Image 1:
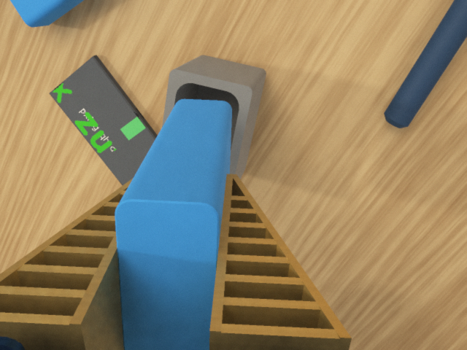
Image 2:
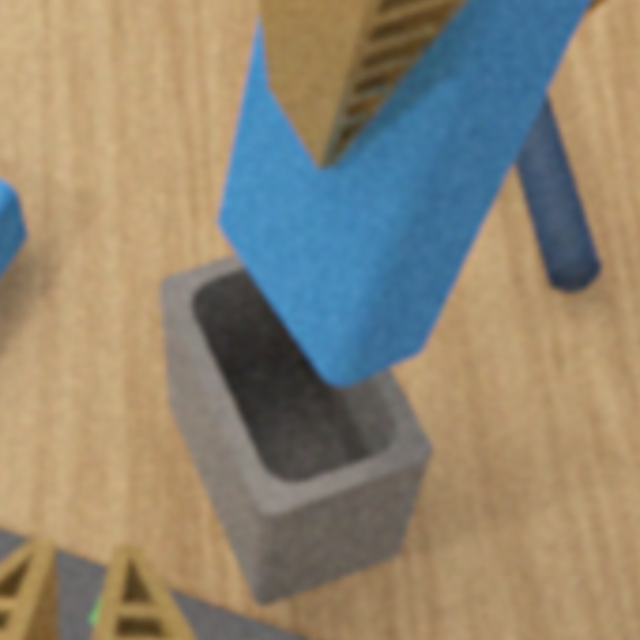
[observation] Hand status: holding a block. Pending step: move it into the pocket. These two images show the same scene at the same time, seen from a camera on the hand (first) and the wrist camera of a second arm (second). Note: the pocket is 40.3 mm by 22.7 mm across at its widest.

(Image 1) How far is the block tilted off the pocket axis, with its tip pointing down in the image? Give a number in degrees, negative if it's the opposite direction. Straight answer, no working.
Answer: -1
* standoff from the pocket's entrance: 16.8 mm
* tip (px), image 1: [202, 153]
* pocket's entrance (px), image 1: [200, 142]
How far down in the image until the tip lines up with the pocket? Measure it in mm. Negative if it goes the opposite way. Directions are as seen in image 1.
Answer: +1.5
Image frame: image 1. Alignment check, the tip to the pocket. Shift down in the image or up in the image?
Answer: down
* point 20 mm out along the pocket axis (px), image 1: [184, 160]
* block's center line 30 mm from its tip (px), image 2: [367, 135]
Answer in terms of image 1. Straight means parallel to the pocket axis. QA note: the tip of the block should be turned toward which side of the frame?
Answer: Right
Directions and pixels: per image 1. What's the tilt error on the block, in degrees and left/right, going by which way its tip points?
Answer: 9° left
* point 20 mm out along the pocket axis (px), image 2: [298, 292]
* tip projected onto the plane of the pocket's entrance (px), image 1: [214, 138]
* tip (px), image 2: [319, 282]
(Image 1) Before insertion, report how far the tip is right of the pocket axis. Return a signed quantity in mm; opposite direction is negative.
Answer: +5.1
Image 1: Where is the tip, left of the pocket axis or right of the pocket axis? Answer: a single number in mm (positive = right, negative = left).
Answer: +5.1
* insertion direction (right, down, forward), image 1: [0.18, -0.36, 0.92]
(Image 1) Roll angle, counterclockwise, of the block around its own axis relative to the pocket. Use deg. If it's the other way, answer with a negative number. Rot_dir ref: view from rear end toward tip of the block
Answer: +9
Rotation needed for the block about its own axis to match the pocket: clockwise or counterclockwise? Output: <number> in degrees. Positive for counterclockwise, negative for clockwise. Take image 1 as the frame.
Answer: -9
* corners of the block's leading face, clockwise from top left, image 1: [174, 98], [232, 100], [228, 204], [175, 202]
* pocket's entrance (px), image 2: [291, 364]
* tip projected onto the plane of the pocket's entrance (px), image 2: [312, 342]
